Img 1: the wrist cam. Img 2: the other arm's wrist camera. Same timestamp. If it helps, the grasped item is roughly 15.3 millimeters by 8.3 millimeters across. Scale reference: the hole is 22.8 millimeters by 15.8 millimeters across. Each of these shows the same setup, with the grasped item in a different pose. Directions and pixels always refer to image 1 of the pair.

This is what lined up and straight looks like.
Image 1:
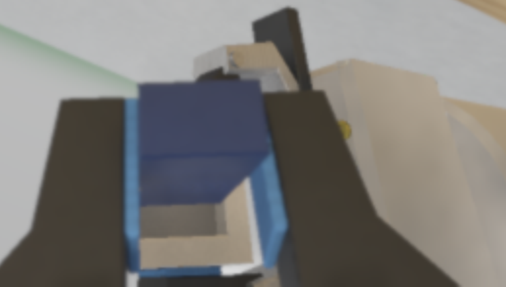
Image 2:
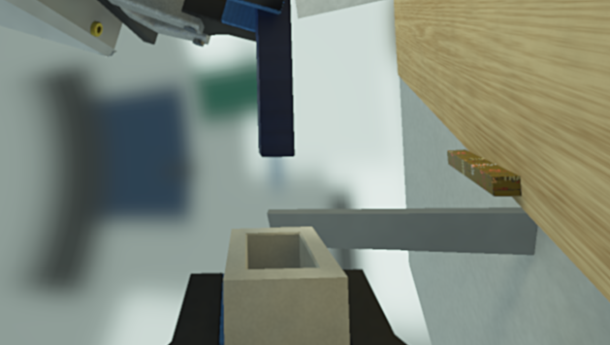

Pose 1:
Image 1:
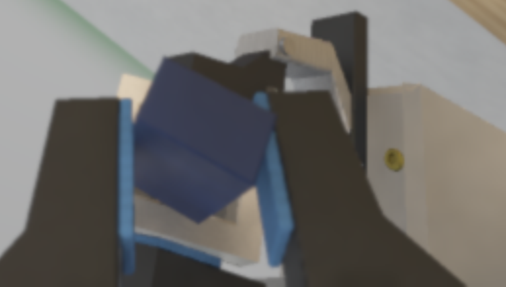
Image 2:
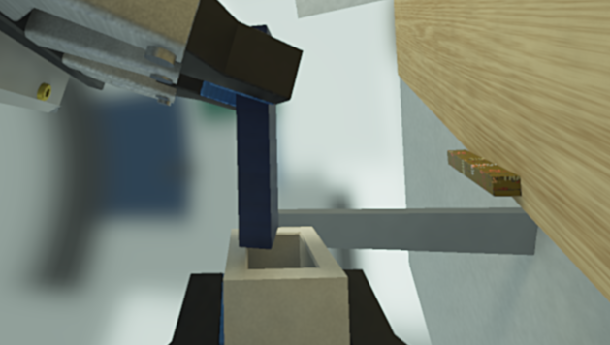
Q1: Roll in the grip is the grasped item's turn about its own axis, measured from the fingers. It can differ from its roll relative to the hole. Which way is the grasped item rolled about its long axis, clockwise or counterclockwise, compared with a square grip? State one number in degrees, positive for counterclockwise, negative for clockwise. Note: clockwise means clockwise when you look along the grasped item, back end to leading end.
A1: -28

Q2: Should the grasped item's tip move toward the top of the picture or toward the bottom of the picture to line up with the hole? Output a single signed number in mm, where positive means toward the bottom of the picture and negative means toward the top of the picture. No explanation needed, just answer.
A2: -3.7

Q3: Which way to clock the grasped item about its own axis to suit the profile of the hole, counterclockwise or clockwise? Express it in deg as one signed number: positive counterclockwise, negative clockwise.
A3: 13

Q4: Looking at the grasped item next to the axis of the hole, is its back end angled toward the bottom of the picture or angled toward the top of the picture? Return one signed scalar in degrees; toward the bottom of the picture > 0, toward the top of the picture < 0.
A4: 0

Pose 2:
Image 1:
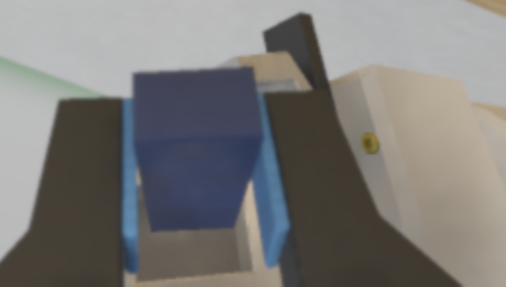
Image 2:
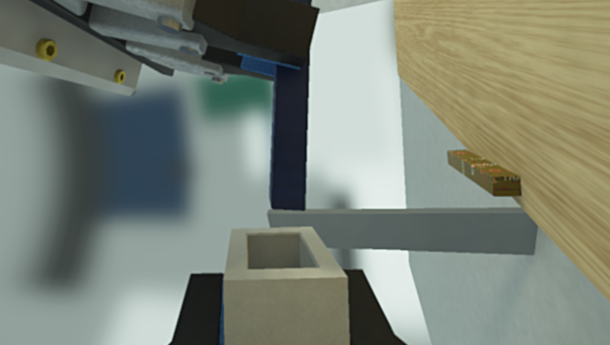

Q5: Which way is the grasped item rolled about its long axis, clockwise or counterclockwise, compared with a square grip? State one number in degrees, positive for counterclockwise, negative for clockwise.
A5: 0

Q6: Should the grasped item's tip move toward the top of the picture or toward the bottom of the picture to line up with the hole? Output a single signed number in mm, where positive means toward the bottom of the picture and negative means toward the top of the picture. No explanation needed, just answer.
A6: 2.5

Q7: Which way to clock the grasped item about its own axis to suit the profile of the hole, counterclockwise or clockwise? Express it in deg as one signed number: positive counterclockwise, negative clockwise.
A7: 3

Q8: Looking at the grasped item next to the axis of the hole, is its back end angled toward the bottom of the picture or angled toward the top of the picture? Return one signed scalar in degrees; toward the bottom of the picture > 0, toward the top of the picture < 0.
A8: -4

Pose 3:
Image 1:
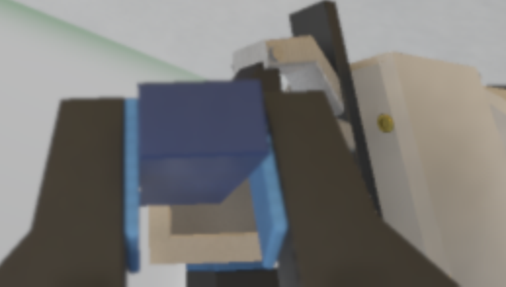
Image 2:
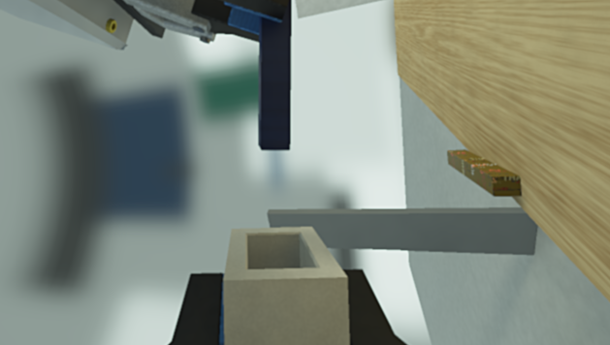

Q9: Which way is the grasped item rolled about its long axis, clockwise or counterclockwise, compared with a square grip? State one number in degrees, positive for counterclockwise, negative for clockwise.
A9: 0

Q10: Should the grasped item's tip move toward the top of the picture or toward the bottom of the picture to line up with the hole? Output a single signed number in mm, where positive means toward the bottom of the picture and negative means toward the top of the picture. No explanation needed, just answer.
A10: 0.0

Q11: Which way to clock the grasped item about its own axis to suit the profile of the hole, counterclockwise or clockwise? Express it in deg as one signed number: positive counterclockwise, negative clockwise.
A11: 0

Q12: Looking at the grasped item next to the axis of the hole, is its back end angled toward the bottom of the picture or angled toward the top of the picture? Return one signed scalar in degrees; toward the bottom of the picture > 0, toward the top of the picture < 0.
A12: -2

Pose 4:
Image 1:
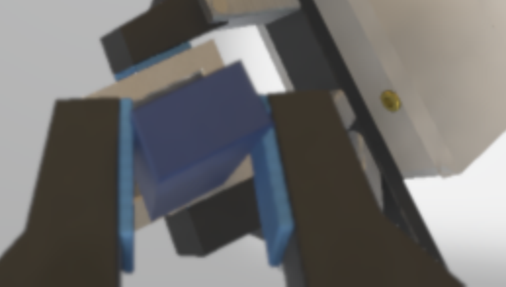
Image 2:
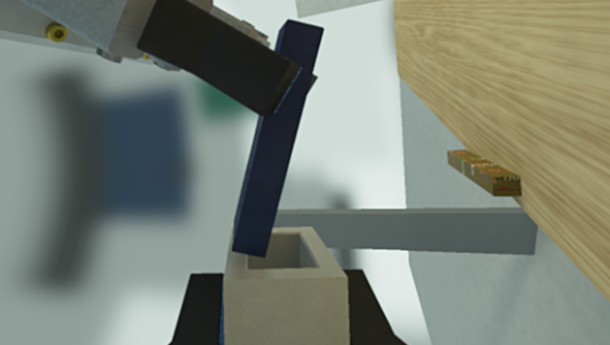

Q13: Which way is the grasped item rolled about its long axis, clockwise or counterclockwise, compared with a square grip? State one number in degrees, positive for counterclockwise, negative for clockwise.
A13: 22

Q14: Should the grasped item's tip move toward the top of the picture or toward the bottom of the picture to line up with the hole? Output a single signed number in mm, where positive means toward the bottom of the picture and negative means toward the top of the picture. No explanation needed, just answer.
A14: -7.4

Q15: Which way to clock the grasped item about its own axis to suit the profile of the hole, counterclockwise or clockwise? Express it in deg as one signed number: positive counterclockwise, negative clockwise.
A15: -1

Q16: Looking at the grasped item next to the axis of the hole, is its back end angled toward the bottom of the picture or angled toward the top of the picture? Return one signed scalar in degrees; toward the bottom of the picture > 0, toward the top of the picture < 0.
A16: -17
